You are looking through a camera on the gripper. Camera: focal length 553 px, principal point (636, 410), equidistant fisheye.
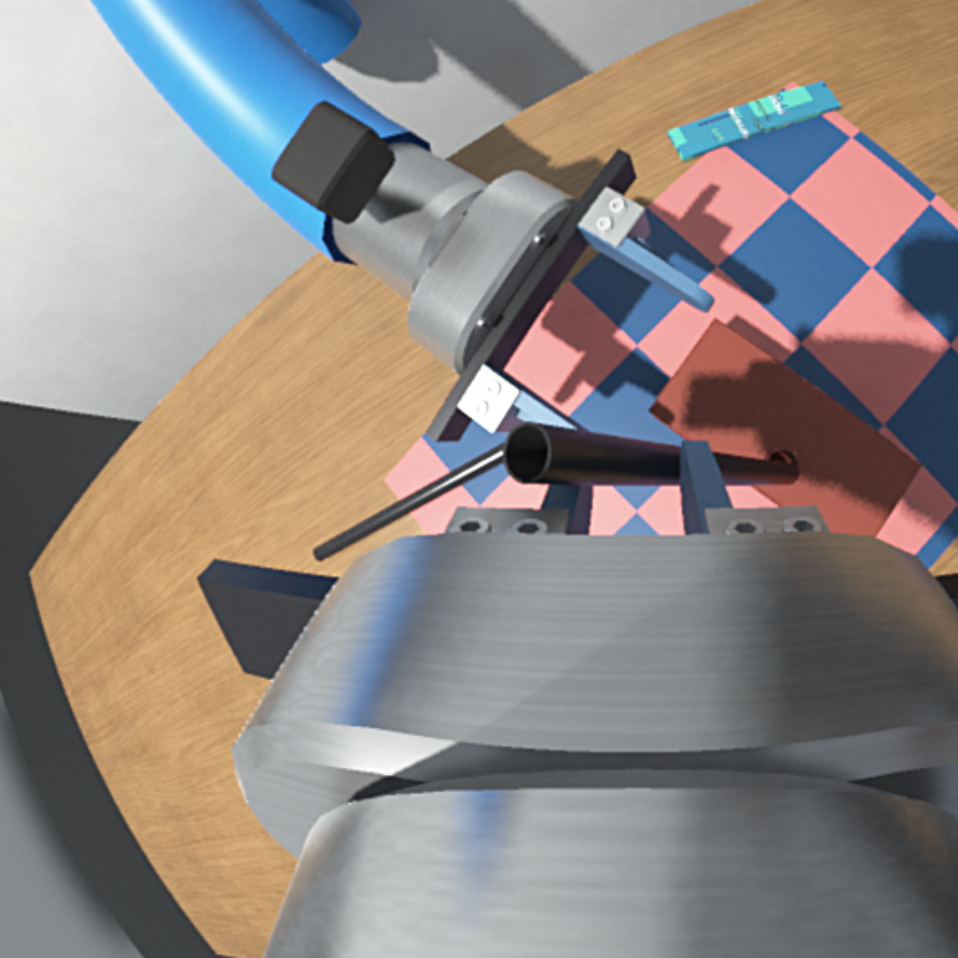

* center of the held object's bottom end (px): (788, 474)
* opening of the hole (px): (782, 465)
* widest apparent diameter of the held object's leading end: 22 px
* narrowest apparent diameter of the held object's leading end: 21 px
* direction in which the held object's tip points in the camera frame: [0.48, 0.12, 0.87]
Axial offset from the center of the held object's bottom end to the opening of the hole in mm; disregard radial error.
Unclear when looking along the axis: roughly 0 to 16 mm. A side view would settle it.
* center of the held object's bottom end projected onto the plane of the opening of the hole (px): (786, 474)
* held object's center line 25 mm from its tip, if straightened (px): (798, 474)
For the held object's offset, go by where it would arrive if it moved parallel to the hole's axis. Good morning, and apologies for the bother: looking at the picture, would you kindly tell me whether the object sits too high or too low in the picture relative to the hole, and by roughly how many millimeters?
Too low, by 3.6 mm
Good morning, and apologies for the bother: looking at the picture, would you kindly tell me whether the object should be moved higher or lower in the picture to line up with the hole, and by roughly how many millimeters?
Higher, by 3.6 mm
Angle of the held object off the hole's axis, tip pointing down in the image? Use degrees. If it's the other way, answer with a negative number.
1
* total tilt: 21°
